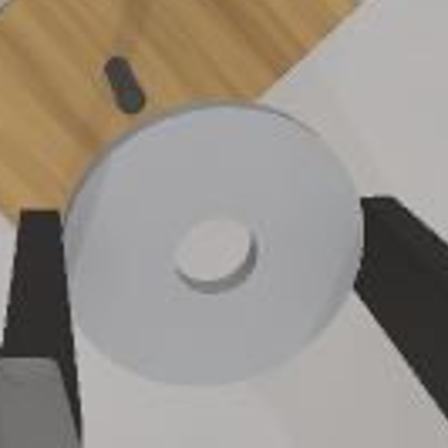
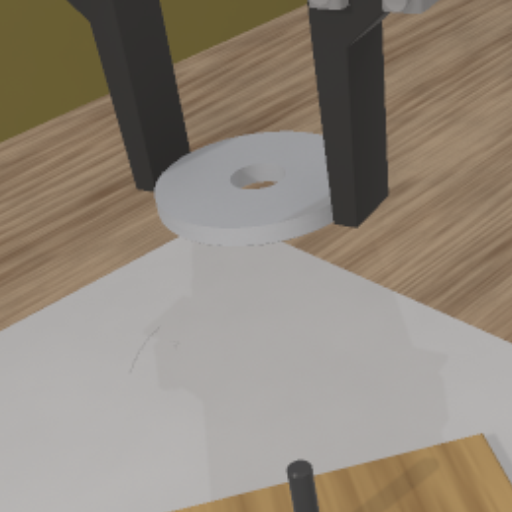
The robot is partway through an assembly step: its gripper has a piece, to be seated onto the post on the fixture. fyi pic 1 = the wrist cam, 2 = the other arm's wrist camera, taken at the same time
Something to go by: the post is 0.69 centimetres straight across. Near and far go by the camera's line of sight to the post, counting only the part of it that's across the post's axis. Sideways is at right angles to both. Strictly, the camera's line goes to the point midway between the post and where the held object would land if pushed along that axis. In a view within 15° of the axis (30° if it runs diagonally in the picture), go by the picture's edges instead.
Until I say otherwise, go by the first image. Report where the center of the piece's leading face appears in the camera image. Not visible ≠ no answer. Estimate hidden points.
[210, 244]
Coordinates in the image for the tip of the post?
[132, 101]
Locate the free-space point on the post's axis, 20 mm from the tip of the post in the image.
[143, 126]
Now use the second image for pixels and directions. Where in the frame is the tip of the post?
[299, 466]
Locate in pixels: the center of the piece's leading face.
[261, 194]
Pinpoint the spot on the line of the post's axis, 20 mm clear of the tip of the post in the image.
[289, 408]
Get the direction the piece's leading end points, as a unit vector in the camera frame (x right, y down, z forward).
[0.10, 0.81, 0.58]
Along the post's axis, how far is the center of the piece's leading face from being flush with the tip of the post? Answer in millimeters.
81.1 mm
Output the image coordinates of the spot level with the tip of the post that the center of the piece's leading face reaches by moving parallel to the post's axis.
[306, 468]
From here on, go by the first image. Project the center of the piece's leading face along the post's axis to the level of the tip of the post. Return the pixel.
[141, 100]
